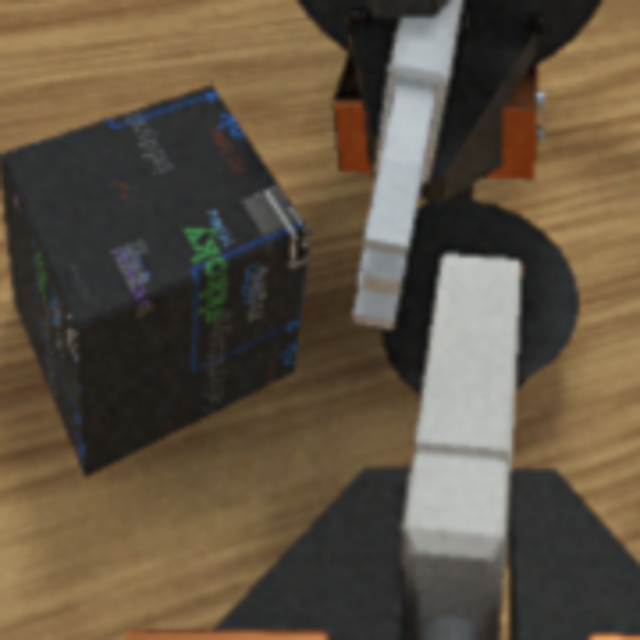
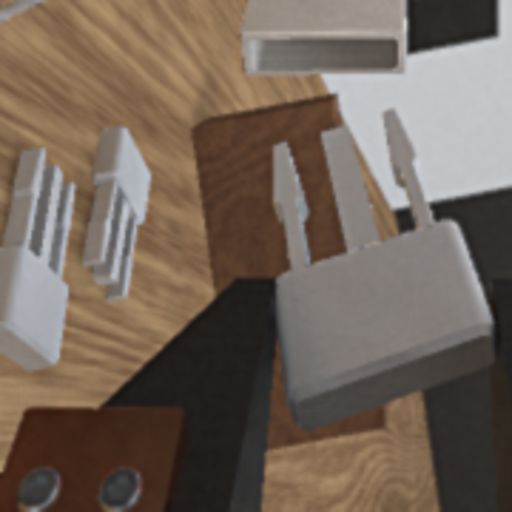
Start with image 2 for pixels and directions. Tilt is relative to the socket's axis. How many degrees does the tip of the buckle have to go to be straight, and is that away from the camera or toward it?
3°, toward the camera

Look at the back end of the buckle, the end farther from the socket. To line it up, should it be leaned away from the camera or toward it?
Away

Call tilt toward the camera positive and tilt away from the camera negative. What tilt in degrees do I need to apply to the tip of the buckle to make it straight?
+3°

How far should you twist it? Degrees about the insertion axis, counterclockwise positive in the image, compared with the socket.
-9

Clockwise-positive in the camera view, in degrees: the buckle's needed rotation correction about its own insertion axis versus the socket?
9°

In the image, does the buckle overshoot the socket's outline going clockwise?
No.

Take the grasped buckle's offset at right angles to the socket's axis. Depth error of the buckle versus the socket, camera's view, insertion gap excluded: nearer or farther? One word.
farther

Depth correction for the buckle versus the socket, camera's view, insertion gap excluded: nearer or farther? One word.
nearer

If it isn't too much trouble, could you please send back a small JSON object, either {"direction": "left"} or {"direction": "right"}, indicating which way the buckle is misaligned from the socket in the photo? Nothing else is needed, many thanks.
{"direction": "right"}

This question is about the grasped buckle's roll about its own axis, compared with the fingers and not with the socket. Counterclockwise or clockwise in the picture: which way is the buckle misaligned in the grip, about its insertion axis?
counterclockwise

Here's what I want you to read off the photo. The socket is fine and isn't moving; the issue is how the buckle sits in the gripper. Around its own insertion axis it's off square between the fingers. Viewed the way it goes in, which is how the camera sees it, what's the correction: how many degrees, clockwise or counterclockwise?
11 degrees clockwise

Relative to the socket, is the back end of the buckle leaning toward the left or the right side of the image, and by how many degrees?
Toward the right side, 13 degrees

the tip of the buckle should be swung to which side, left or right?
right

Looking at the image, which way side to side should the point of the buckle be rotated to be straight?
Right
